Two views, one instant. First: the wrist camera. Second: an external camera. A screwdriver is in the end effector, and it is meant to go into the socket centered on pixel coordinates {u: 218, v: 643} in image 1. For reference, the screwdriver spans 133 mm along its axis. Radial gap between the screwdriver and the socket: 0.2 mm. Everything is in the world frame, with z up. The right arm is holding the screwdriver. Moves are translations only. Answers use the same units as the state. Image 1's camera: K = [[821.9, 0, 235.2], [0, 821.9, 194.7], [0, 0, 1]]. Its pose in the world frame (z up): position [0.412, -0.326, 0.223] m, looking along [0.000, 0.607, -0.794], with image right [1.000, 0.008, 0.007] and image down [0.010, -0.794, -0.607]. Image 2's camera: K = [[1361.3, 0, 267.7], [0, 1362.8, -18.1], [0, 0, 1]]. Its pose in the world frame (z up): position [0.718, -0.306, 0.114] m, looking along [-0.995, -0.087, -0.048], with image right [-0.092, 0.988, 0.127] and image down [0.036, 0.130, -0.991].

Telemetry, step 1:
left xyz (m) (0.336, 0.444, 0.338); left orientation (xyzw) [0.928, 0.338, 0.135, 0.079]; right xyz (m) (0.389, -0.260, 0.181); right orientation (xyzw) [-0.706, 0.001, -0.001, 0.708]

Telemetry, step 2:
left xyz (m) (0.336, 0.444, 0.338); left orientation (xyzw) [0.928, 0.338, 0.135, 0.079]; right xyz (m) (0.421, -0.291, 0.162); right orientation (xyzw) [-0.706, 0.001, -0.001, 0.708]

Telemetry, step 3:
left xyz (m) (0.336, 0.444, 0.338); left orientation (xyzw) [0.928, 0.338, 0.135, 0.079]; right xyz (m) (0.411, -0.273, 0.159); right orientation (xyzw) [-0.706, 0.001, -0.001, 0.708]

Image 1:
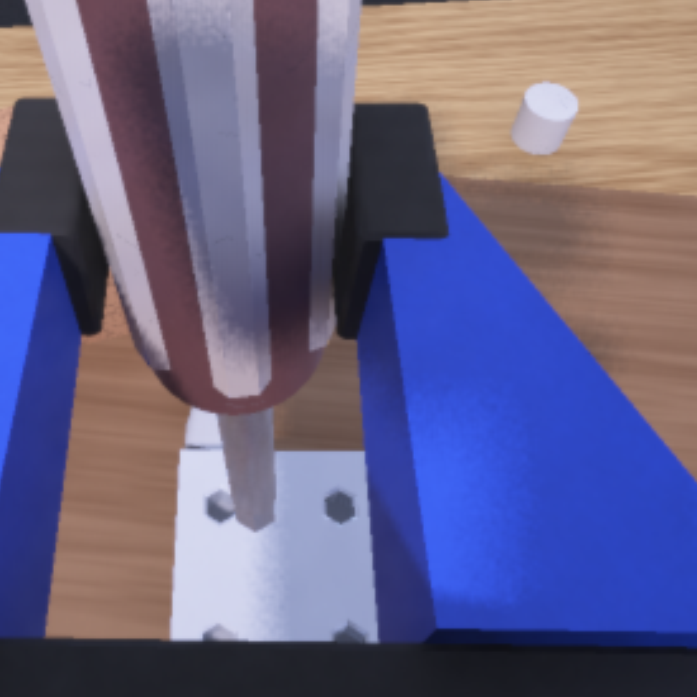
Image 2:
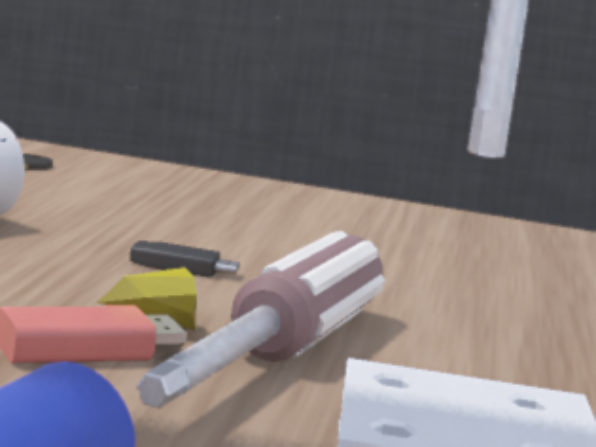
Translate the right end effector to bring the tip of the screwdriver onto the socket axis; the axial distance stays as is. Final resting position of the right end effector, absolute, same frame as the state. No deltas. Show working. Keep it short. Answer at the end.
Now at (0.411, -0.273, 0.159)
Move by (-0.007, -0.013, 0.000)
x: 0.411 - 0.007 = 0.404
y: -0.273 - 0.013 = -0.286
z: 0.159 + 0.000 = 0.159
Answer: (0.404, -0.286, 0.159)
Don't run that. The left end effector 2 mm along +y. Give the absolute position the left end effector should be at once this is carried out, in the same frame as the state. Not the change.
(0.336, 0.446, 0.338)
